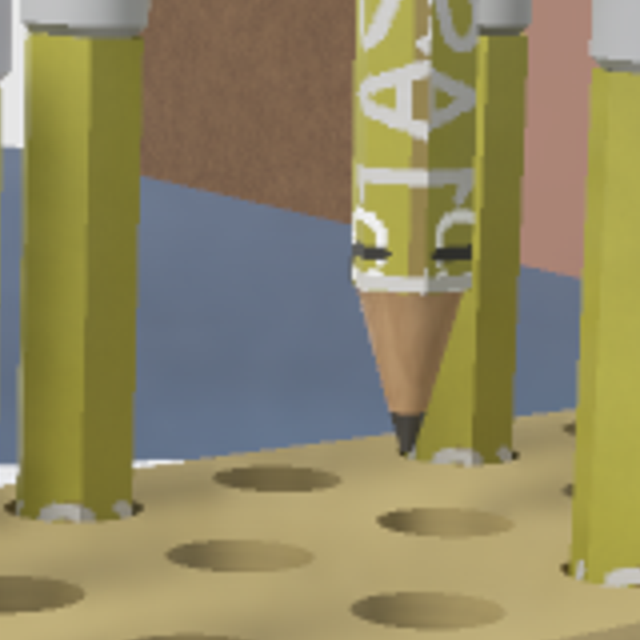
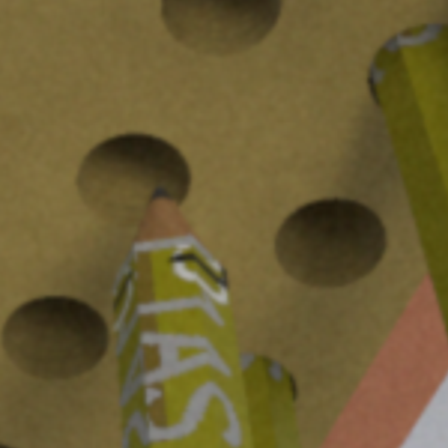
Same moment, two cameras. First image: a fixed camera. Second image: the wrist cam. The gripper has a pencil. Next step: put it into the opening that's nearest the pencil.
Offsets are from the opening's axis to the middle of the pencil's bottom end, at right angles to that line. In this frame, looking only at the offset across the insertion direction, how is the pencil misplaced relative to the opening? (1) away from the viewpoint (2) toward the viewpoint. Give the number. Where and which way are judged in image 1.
2
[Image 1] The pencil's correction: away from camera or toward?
Away from the camera.
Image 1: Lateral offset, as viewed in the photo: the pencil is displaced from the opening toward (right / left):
Left
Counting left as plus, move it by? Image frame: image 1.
-4 mm
